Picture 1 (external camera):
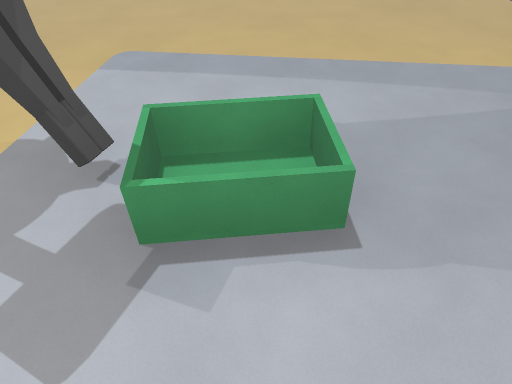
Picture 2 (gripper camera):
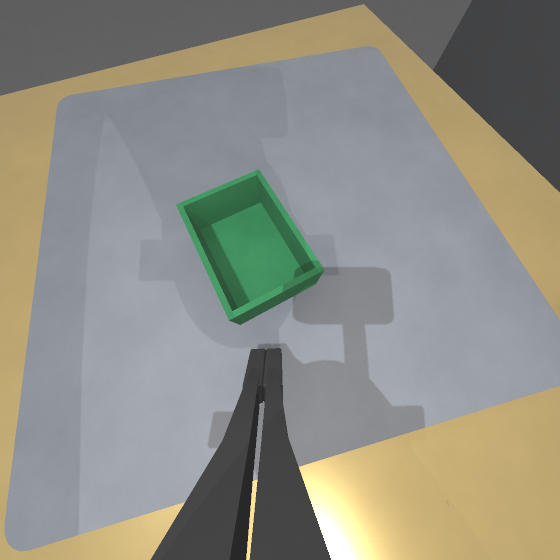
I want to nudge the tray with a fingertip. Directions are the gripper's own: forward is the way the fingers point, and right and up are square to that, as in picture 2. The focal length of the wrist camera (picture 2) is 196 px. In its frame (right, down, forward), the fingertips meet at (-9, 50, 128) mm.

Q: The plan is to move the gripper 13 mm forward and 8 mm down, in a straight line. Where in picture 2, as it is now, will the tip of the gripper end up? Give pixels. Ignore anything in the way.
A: (267, 354)

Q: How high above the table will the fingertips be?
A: -5 mm

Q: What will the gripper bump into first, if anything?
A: The table
